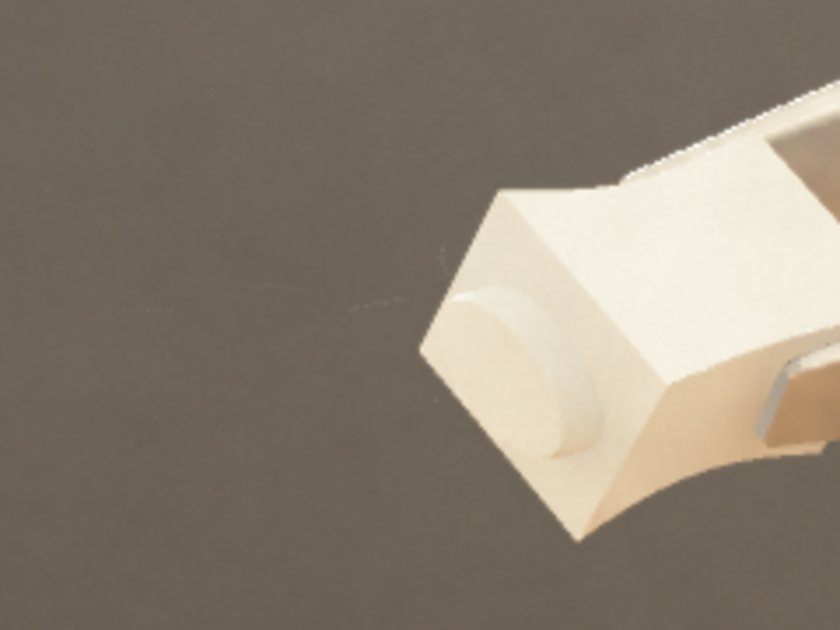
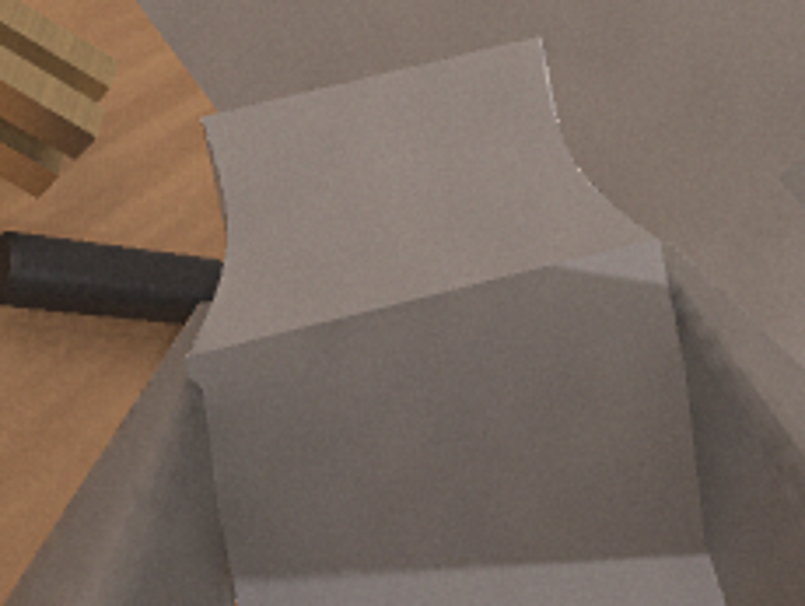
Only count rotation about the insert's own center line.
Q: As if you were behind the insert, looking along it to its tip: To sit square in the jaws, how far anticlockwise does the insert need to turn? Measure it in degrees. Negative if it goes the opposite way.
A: -5
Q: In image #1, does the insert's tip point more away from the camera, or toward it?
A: Toward
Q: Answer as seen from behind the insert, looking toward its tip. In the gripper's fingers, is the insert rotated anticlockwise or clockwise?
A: Anticlockwise
